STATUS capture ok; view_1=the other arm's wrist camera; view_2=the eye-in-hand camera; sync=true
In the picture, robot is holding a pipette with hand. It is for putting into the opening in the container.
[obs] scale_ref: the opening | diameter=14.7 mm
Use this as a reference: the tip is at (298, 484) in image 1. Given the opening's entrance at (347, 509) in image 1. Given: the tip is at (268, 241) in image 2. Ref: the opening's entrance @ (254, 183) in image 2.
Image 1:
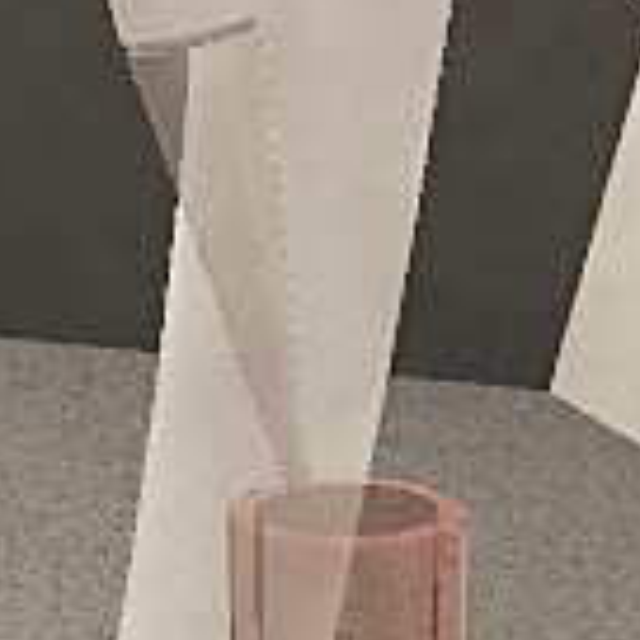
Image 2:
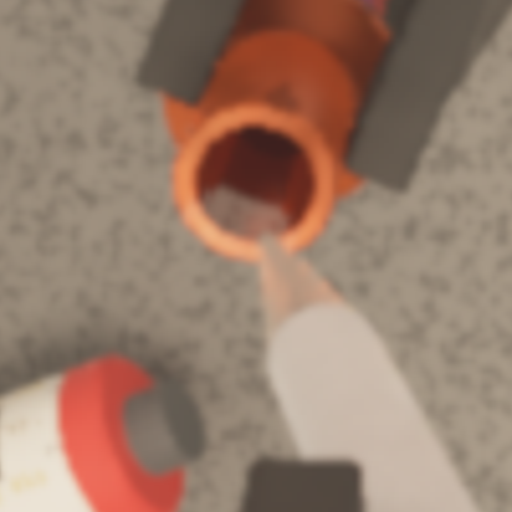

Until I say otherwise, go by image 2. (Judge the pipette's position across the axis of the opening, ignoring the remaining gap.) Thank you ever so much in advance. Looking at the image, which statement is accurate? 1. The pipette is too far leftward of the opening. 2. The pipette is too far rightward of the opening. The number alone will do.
2

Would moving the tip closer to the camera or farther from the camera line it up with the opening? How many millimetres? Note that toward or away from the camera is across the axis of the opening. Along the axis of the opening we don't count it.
closer, 6 mm

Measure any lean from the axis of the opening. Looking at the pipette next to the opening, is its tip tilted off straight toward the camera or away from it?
Its tip is tilted off away from the camera.

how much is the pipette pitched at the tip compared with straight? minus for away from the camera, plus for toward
-4°
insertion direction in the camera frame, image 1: [0.00, 0.97, 0.25]
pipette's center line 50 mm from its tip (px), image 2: (344, 400)
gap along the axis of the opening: 0 mm
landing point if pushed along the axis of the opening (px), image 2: (268, 240)
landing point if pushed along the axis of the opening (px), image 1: (298, 488)

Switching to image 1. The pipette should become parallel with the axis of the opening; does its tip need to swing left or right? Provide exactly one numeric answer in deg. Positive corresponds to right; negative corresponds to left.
-12

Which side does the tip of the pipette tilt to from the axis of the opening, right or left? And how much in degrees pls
right, 12°

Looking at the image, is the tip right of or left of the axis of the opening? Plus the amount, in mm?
left, 4 mm
